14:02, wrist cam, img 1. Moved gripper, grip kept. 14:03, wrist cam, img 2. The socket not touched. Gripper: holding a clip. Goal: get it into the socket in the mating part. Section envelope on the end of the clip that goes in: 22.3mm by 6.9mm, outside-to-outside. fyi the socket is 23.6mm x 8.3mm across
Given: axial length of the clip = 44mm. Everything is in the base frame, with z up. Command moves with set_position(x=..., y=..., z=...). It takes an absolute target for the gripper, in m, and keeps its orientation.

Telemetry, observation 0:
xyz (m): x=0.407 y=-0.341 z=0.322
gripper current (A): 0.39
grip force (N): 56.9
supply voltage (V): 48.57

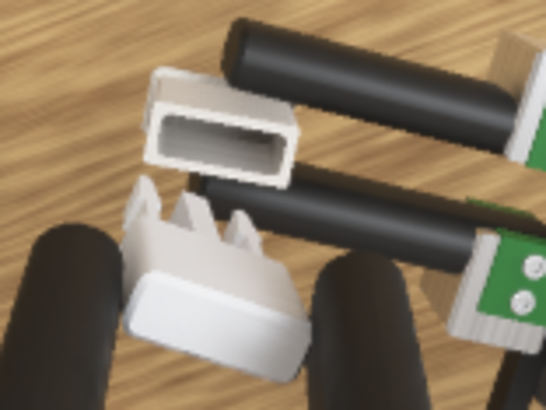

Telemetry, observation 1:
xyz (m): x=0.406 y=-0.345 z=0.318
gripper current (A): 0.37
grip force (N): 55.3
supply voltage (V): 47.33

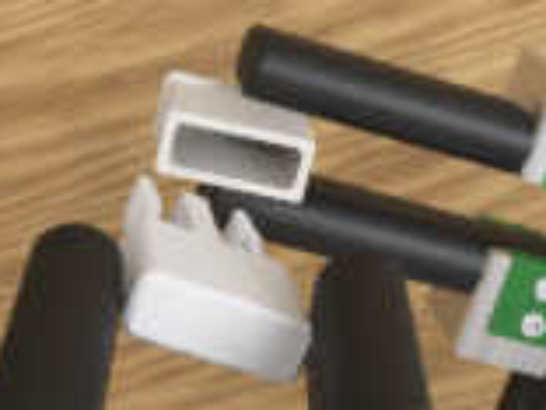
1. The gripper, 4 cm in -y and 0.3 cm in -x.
set_position(x=0.403, y=-0.385, z=0.318)
